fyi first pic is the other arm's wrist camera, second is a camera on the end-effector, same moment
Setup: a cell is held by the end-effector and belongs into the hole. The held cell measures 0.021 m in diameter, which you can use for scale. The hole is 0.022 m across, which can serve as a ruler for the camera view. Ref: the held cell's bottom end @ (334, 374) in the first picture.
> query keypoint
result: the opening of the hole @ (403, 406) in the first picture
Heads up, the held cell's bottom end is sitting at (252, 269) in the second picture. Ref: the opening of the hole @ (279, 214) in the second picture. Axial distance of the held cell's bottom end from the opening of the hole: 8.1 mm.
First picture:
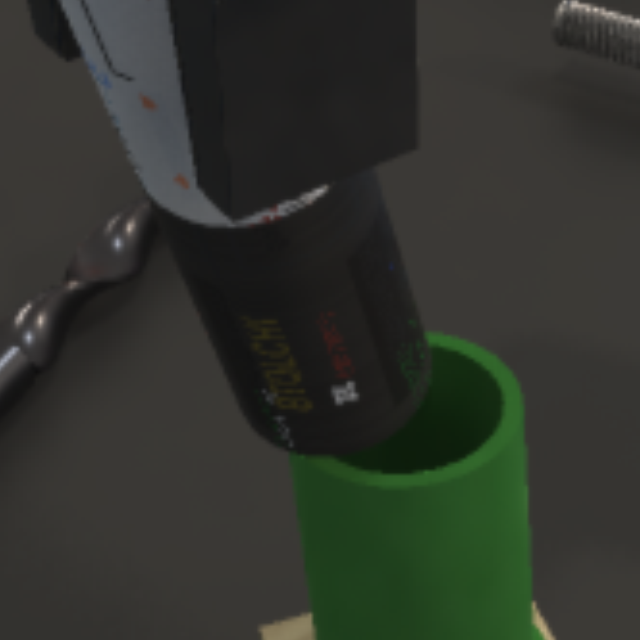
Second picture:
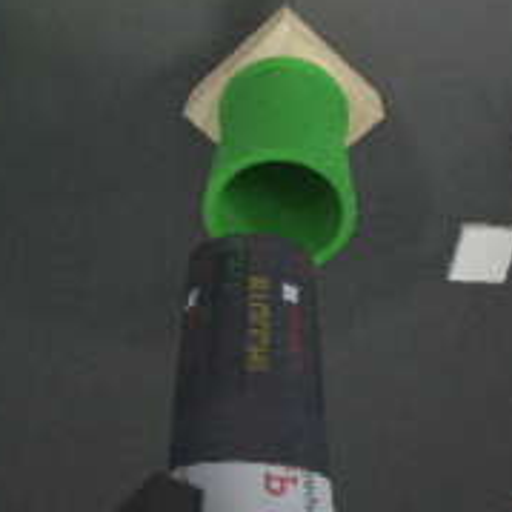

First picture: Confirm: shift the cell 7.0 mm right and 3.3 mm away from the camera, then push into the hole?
Not yet. Tilt the cell's rear end 7.6 degrees right and 15.4 degrees away from the camera, pivoting on its leading end. Then make that move, and guide it straight in.
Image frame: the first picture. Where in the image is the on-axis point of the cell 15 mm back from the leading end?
(303, 291)
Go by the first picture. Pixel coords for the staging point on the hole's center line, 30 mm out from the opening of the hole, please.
(382, 180)
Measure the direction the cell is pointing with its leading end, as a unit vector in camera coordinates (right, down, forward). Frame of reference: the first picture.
[0.04, 0.44, 0.90]
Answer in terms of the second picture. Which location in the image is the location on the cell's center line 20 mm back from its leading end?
(249, 370)
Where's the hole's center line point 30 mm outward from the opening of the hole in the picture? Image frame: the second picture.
(275, 324)
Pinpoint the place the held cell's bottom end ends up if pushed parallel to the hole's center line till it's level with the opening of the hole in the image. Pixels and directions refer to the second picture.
(254, 243)
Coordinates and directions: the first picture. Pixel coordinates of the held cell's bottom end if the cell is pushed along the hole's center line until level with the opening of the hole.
(341, 432)
